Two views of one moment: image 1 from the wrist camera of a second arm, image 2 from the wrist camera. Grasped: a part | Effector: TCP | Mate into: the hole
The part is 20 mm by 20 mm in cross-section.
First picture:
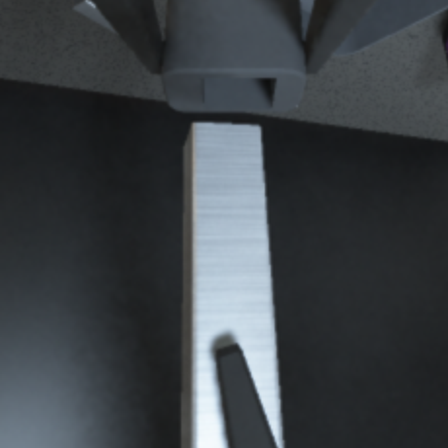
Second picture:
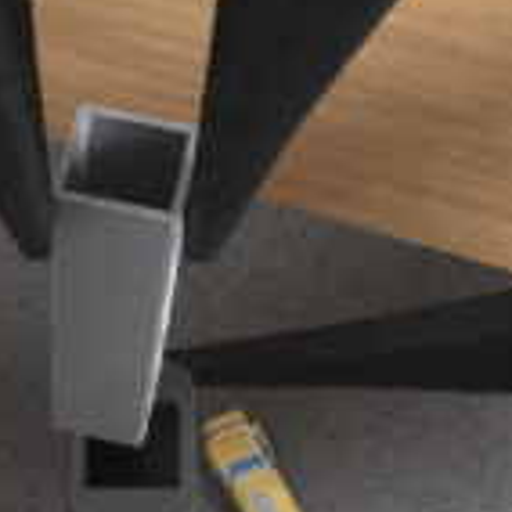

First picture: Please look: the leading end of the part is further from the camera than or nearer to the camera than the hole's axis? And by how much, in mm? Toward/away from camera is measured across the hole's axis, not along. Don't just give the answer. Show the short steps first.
The first picture: tip at [221, 137], hole at [238, 94]
The second picture: tip at [106, 396], hole at [131, 443]
Let g be the gap along the axis, d the offset away from the first picture's camera, and s the offset to the right in the first picture
s ≈ -5.1 mm
In the first picture it looks 13.1 mm out along the axis: 0.9 g + 0.43 d + 0.01 s = 13.1
In the second picture it looks -6.0 mm across the axis (right is positive): -1.0 d + 0.03 s = -6.0
Solving: g = 11.8 mm, d = 5.8 mm
Answer: 5.8 mm further

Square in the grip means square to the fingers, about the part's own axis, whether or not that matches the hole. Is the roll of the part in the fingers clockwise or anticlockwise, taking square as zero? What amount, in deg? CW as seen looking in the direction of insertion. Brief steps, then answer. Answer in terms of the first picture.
Across its tip, its midline runs from [187, 136] to [253, 139]
Square in the fingers, that would run from [187, 139] to [254, 136]
So it's rolled about 12° clockwise
Answer: 12° clockwise

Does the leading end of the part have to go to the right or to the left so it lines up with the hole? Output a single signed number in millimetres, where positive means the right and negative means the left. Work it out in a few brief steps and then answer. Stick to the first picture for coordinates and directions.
Tip at [221, 137], hole at [238, 94]
Gap along the axis ≈ 11.7 mm
Pushed straight in, it lands at [221, 102]
Its miss has a component of 16.6 px to the left
Scale that way ≈ 3.26 px/mm
Offset = 16.6 / 3.26 = 5.1 mm
Answer: 5.1

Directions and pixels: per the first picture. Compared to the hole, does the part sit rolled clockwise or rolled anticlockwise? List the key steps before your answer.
Across its tip, its midline runs from [187, 136] to [253, 139]
Matched to the hole, that would run from [187, 139] to [254, 136]
So it's rolled about 12° clockwise
Answer: Clockwise

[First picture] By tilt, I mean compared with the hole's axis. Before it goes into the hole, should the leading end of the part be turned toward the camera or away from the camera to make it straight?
toward
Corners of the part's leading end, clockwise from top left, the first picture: [192, 122], [261, 125], [245, 151], [183, 149]
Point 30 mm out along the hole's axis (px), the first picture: [238, 193]
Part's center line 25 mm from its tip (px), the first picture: [223, 222]
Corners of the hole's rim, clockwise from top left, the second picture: [85, 399], [178, 401], [181, 489], [81, 487]
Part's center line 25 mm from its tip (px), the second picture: [111, 337]
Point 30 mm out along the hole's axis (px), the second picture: [134, 373]
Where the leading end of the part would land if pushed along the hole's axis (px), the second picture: [106, 422]

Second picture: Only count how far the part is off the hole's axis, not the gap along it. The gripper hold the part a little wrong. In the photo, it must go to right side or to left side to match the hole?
Right side
